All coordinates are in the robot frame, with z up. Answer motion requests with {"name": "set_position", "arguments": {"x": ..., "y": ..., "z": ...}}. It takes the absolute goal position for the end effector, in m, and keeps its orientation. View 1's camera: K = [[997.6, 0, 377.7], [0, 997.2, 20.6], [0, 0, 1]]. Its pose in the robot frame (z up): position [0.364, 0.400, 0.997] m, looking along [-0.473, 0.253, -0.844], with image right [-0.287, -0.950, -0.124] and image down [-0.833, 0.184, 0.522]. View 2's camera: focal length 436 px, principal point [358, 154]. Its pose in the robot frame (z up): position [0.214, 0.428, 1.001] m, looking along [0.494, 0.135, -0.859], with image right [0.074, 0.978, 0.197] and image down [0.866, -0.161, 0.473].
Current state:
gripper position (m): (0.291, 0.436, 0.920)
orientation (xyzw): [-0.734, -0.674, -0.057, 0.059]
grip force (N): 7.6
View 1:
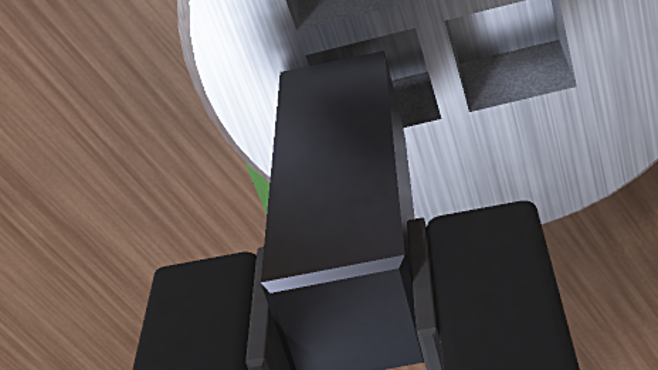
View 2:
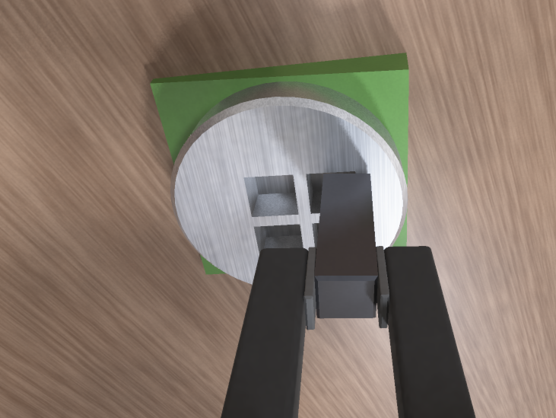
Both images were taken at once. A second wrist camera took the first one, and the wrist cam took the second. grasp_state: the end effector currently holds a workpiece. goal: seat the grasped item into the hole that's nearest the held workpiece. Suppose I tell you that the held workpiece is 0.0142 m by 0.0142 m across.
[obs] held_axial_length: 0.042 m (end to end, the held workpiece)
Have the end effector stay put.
{"name": "set_position", "arguments": {"x": 0.291, "y": 0.436, "z": 0.920}}
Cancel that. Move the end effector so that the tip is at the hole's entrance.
{"name": "set_position", "arguments": {"x": 0.292, "y": 0.431, "z": 0.919}}
